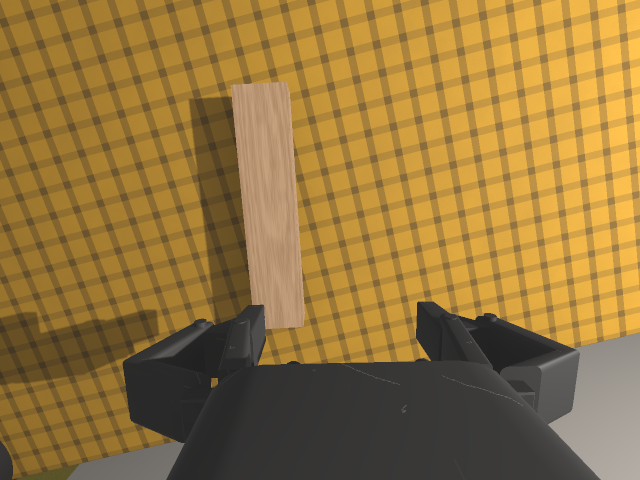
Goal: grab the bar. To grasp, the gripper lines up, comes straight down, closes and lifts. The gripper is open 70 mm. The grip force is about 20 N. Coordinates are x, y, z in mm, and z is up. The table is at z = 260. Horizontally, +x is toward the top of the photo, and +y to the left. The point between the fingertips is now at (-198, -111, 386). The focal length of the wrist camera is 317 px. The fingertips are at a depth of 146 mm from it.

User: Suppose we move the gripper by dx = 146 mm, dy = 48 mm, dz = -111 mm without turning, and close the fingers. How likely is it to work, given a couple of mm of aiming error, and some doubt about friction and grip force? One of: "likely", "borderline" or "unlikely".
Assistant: unlikely

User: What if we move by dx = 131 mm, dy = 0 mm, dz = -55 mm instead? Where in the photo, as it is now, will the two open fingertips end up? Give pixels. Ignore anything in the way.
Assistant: (273, 61) and (398, 59)

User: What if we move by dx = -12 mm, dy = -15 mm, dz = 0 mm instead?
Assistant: (297, 347) and (446, 344)

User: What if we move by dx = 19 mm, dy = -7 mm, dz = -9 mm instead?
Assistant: (281, 277) and (427, 274)

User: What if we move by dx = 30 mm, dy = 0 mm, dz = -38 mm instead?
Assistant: (274, 244) and (398, 242)
